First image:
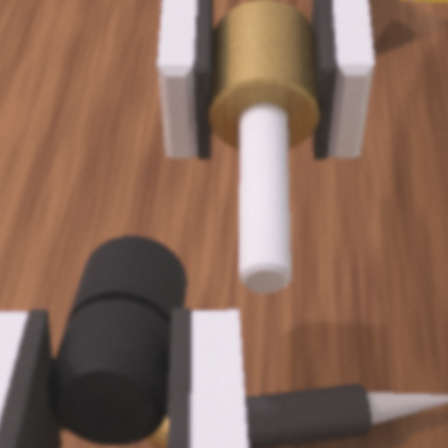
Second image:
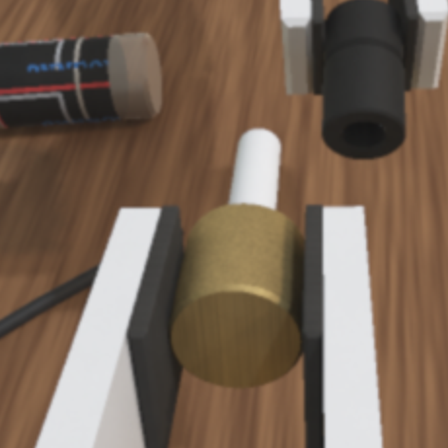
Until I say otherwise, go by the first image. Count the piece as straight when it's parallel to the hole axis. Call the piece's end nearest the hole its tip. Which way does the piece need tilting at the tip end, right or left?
Left

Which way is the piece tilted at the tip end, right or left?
Right

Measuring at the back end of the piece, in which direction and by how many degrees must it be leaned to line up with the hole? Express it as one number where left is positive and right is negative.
-4°

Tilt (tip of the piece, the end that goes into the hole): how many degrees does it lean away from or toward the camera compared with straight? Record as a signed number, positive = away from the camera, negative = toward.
24°

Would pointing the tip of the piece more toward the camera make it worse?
No

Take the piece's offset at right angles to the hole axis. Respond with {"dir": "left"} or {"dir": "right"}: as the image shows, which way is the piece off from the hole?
{"dir": "right"}

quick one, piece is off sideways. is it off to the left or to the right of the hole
to the right
